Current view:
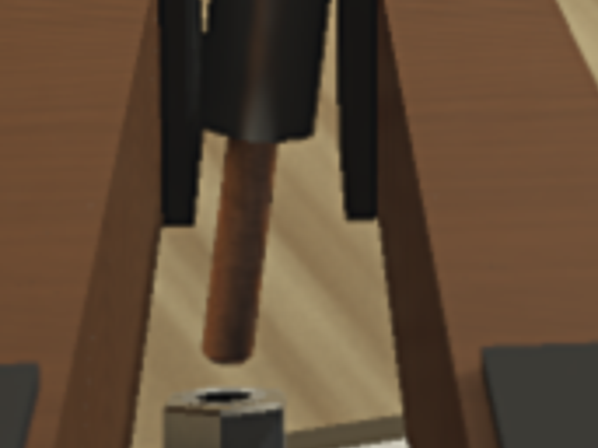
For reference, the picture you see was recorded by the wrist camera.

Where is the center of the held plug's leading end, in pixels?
(226,359)
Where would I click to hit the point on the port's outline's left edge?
(196,398)
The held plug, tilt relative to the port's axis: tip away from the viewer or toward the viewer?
away
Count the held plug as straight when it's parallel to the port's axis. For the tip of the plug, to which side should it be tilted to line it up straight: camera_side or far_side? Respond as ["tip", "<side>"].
["tip", "camera_side"]
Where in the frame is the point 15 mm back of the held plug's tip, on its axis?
(249,165)
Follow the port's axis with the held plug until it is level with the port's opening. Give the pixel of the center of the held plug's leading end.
(226,398)
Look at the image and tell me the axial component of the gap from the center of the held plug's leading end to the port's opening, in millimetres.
2.8
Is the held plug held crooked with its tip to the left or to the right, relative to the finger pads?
left
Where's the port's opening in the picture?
(224,397)
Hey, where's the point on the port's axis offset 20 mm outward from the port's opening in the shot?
(222,130)
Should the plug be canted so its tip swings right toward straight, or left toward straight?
Right
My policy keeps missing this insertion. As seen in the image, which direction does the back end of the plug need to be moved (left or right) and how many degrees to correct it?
Left, 7.2 degrees
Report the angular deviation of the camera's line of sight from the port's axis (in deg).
78.8
